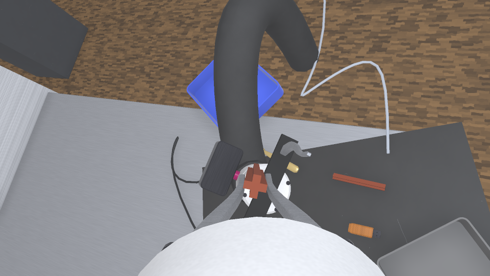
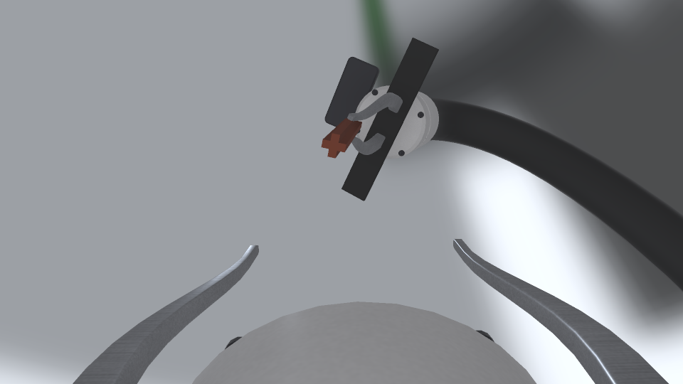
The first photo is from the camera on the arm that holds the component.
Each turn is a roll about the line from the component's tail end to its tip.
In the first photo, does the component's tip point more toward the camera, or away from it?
away

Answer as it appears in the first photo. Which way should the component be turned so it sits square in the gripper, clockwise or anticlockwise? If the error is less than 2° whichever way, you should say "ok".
anticlockwise

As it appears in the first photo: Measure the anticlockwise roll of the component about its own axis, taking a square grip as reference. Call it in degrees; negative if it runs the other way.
-13

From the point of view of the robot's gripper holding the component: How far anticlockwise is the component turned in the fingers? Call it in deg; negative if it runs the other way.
-13
